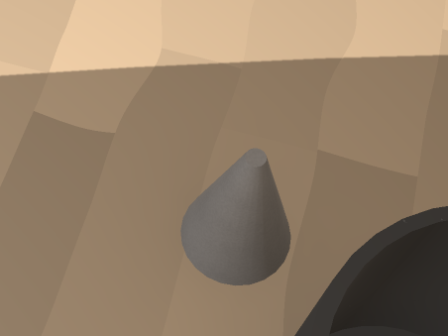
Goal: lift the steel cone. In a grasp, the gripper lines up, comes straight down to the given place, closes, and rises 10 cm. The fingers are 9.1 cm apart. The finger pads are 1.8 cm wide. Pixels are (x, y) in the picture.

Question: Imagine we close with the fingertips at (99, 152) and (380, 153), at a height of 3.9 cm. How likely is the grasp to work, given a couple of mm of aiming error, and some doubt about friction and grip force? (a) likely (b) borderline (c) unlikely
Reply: b
